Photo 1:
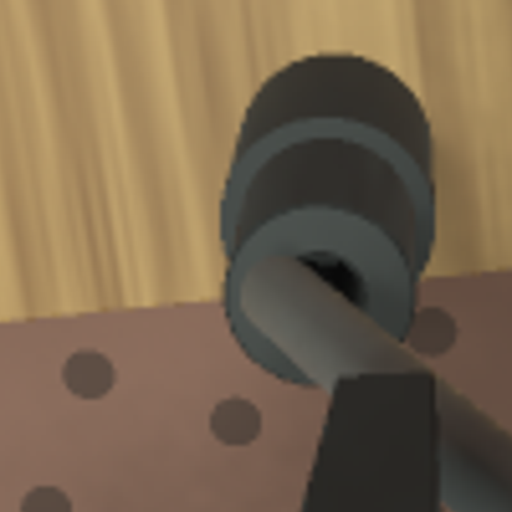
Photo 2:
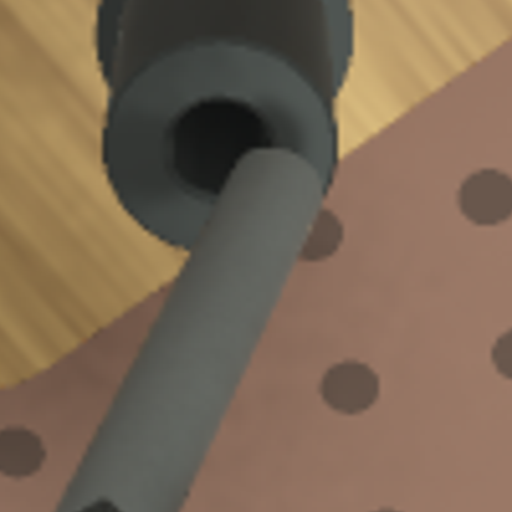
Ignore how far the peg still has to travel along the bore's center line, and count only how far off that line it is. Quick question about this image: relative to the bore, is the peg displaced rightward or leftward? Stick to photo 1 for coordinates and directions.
It's displaced leftward.
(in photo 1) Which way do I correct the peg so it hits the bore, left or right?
right
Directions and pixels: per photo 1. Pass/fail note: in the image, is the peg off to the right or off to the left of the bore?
Off to the left
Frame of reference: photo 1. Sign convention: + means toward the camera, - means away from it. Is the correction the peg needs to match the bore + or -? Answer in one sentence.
The correction is -.
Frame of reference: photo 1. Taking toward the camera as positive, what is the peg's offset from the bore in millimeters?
1.8 mm
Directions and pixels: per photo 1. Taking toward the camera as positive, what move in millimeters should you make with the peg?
-1.8 mm
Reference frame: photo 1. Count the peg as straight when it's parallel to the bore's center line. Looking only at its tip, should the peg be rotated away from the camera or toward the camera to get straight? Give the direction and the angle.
Toward the camera, 4.2°
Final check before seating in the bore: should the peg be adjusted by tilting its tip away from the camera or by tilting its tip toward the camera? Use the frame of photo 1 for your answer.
It should be adjusted by tilting its tip 4.2° toward the camera.
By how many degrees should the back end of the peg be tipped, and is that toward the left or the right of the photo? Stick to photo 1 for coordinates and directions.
19.7°, toward the left.
